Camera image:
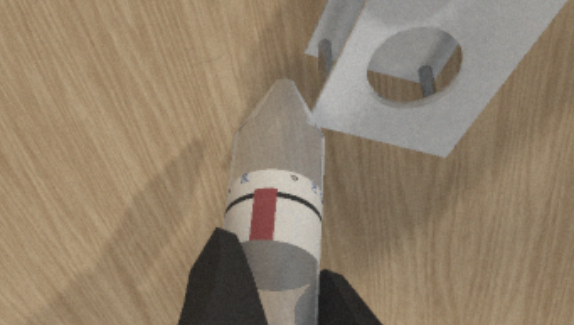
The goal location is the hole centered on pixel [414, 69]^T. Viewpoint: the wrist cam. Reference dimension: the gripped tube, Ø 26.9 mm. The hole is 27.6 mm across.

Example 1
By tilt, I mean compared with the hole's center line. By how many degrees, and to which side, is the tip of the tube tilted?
4° to the right
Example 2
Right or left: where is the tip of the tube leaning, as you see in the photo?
right
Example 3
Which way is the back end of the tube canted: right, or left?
It's canted left.
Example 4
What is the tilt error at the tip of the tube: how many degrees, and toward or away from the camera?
7° toward the camera
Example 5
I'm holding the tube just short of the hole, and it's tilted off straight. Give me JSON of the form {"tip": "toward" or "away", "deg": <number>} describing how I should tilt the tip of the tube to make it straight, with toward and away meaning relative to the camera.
{"tip": "away", "deg": 7}
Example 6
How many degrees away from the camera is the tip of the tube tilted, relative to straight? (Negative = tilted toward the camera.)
-7°
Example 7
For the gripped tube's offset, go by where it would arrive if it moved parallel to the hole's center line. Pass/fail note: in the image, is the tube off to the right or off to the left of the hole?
Off to the left
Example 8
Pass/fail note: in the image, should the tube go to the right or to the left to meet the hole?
To the right
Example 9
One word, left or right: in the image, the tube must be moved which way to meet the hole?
right
